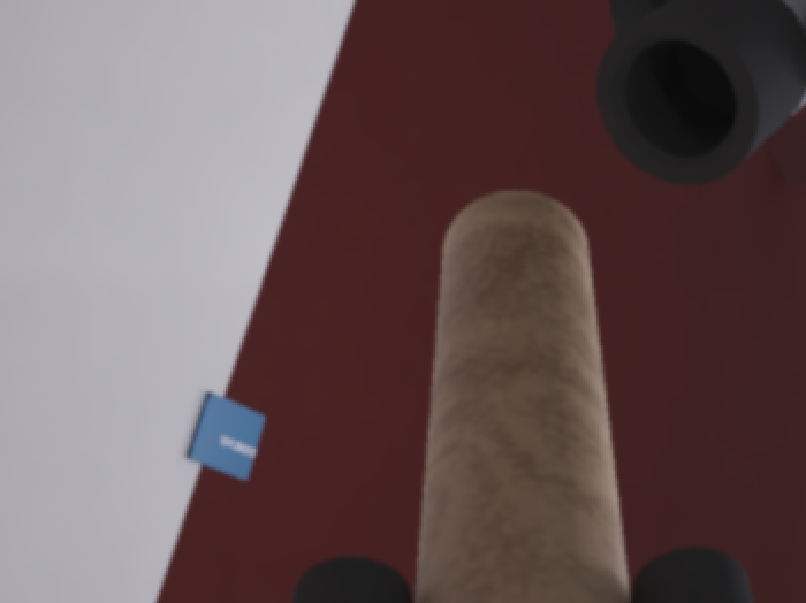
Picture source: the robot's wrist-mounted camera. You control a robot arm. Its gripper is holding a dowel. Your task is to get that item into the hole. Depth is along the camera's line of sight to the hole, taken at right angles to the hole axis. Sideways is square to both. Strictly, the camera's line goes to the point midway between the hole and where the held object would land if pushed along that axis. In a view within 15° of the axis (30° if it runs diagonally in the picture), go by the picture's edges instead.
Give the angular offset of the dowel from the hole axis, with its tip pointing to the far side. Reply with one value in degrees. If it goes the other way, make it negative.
22
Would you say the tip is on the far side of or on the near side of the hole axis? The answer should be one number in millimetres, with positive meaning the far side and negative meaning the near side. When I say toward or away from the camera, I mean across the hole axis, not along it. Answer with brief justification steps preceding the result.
Tip at x=515, y=253, hole at x=674, y=102
Gap along the axis ≈ 27.4 mm
Pushed straight in, it lands at x=673, y=127
Its miss has a component of 15.6 px to the far side
Scale that way ≈ 9.34 px/mm
Offset = 15.6 / 9.34 = 1.7 mm
Answer: 1.7
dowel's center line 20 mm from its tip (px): x=519, y=429
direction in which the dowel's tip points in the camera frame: [-0.03, -0.50, 0.86]
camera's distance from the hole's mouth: 10.9 cm
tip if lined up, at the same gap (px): x=514, y=225
